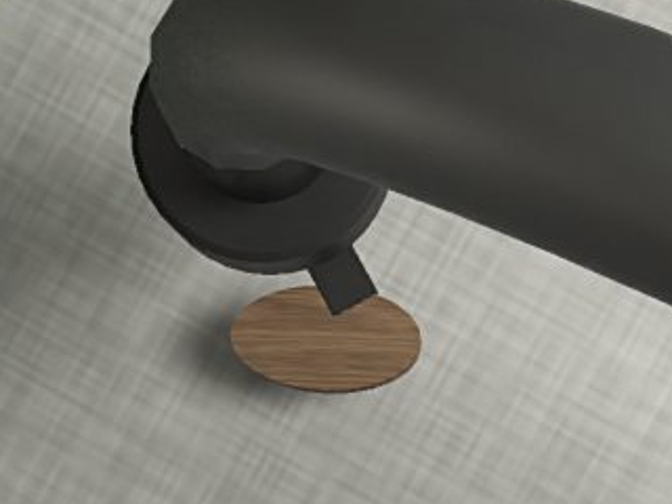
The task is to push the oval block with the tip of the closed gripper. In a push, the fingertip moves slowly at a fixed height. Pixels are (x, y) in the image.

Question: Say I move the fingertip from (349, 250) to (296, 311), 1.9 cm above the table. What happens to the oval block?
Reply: It slides, and turns counterclockwise by about 30° (seen from above).
